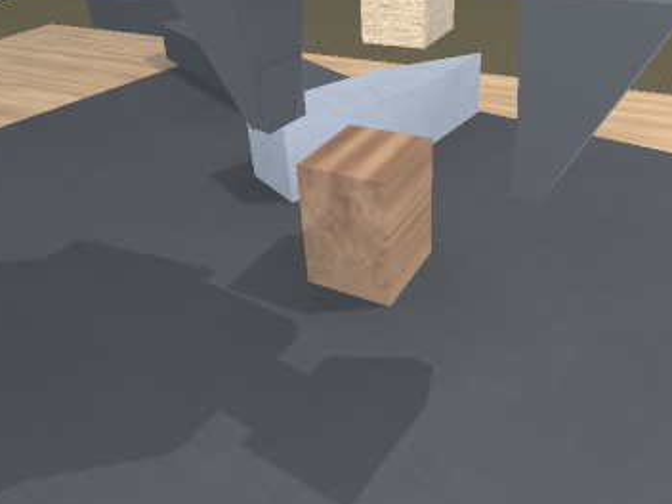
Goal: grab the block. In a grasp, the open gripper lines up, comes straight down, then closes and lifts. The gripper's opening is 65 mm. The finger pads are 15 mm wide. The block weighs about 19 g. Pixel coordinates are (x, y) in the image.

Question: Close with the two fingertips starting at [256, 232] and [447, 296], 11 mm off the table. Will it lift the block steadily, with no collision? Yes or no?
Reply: Yes
